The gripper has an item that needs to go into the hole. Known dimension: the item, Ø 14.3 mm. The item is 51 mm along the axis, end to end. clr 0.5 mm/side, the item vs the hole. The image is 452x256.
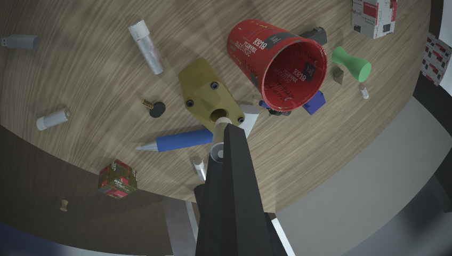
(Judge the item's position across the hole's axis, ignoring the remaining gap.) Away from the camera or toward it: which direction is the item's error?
Away from the camera.
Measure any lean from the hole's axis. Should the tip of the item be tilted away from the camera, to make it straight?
No
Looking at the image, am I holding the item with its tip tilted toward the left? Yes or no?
No
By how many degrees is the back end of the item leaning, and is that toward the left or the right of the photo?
10°, toward the left.
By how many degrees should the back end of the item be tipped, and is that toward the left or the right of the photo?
10°, toward the right.
